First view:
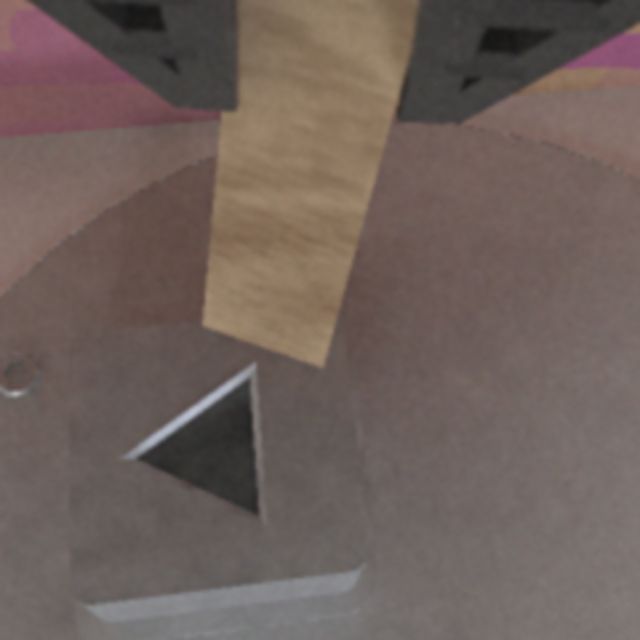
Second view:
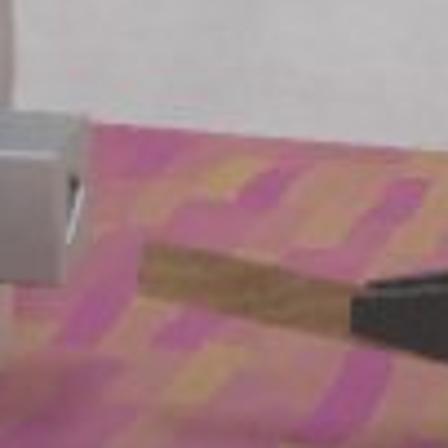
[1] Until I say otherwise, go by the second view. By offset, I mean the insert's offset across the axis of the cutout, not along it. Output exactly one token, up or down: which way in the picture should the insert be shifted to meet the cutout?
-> up
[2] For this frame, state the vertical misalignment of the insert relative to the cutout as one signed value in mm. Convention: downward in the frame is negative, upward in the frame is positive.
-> -9.2 mm
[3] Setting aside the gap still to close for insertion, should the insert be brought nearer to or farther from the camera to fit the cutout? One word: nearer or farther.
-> farther
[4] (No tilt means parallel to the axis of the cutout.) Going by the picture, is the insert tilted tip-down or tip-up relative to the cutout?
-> tip-up
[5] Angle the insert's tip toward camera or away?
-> toward
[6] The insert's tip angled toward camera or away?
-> away
